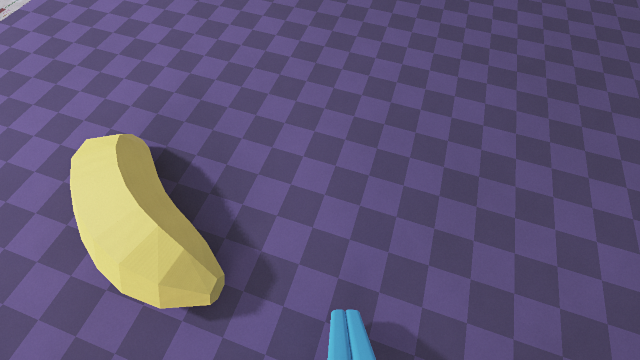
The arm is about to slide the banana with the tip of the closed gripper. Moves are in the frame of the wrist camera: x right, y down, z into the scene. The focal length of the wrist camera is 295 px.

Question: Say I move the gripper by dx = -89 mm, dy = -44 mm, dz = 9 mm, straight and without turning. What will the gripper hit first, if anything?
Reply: The banana
